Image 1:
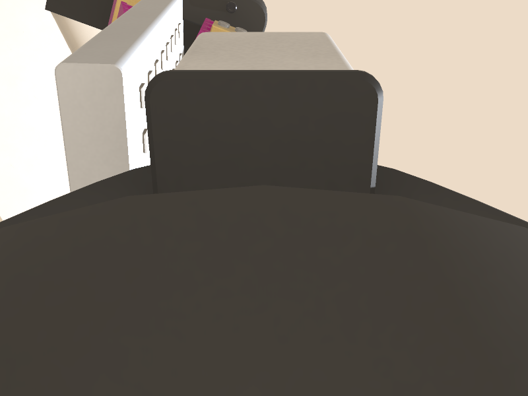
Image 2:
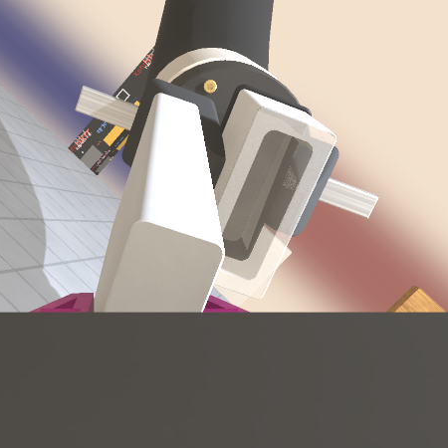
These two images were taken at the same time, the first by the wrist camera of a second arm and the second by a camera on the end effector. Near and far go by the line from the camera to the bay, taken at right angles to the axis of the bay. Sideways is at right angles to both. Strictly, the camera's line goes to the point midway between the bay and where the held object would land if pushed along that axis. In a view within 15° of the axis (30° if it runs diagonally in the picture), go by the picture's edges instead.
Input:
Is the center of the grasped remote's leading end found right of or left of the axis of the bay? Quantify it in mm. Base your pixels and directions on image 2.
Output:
26.0 mm left
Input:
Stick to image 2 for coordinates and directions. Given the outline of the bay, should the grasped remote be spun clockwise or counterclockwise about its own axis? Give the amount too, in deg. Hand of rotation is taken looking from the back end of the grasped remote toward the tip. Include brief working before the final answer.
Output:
Across its tip, its midline runs from [132, 163] to [175, 177]
Matched to the bay, that would run from [132, 162] to [174, 178]
So it's rolled about 2° counterclockwise
Answer: 2° clockwise
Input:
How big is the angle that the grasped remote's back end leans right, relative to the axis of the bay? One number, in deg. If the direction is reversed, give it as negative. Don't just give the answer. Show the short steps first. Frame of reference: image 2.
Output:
Tip at [153, 170]
50 mm back along its center line: [148, 223]
If it were straight, that would be at [157, 220]
The difference has a component of 10.0 px left
At about 4.35 px/mm, that's 10.0 / 4.35 = 2.3 mm
Its back end leans asin(2.3 / 50) = 3° that way, so its tip points right
Answer: -3
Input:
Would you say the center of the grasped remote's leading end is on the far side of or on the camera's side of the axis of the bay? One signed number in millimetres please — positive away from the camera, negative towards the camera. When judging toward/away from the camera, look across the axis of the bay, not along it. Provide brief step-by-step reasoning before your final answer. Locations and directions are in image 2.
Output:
Tip at [153, 170], bay at [260, 208]
Gap along the axis ≈ 0.9 mm
Pushed straight in, it lands at [153, 170]
Its miss has a component of 72.3 px towards the camera
Scale that way ≈ 3.26 px/mm
Offset = 72.3 / 3.26 = 22.2 mm
Answer: -22.2
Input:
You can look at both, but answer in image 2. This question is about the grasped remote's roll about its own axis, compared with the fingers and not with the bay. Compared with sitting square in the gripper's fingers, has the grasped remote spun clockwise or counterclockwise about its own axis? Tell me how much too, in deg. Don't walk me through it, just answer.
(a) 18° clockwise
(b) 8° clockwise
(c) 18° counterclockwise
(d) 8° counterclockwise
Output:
a
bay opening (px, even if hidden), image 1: [264, 171]
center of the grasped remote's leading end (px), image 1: [99, 169]
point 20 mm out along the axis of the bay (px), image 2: [271, 228]
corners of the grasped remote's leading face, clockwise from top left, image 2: [156, 90], [200, 105], [151, 244], [110, 230]
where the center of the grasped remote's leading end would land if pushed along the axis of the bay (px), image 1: [97, 171]
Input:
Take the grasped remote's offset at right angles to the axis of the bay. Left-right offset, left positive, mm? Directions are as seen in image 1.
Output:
31.7 mm
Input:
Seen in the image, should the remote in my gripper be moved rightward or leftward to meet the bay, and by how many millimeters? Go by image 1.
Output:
Rightward, 31.7 mm
